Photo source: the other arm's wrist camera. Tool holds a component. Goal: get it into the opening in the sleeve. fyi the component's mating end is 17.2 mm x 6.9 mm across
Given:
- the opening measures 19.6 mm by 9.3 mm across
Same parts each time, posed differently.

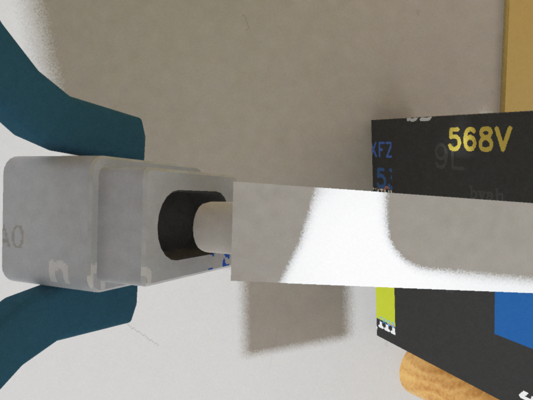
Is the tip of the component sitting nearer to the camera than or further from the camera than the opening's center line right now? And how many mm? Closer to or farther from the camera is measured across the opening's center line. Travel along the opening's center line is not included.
0.0 mm
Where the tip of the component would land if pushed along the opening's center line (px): [197, 223]
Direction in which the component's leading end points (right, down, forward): [-0.90, -0.04, 0.43]

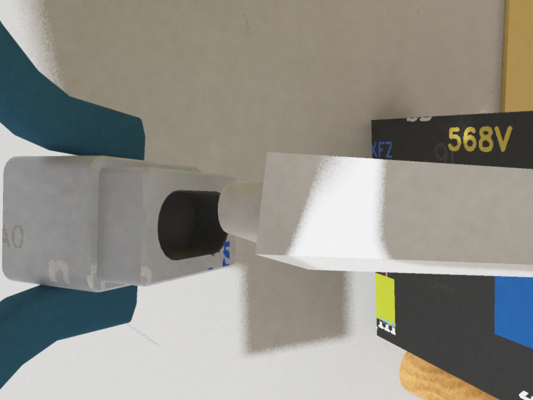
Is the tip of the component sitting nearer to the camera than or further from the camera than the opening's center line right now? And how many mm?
Nearer, 1.6 mm
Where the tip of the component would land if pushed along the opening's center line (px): [192, 212]
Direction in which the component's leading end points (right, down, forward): [-0.90, -0.04, 0.43]

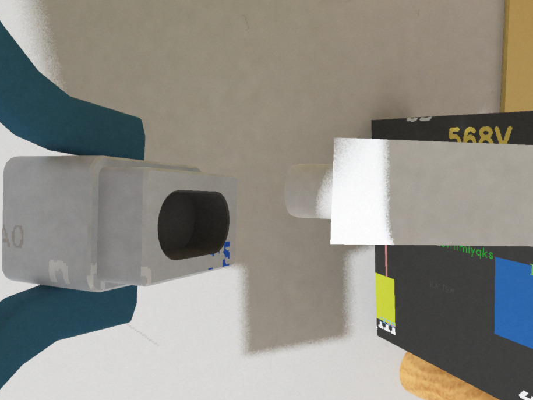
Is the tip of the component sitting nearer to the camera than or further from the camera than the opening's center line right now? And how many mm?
Further, 1.2 mm
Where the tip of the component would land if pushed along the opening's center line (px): [203, 188]
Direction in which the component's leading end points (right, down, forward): [-0.90, -0.04, 0.43]

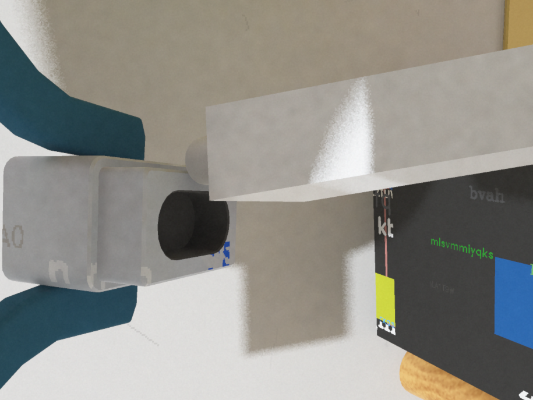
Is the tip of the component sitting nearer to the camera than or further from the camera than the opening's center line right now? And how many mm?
Further, 3.5 mm
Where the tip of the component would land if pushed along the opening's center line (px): [211, 164]
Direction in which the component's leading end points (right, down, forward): [-0.72, 0.06, 0.69]

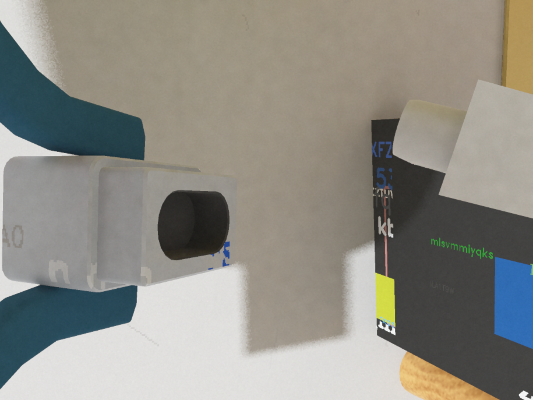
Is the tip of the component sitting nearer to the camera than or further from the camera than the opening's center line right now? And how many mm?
Further, 0.8 mm
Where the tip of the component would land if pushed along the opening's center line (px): [201, 137]
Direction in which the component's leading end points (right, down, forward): [-0.87, -0.31, 0.38]
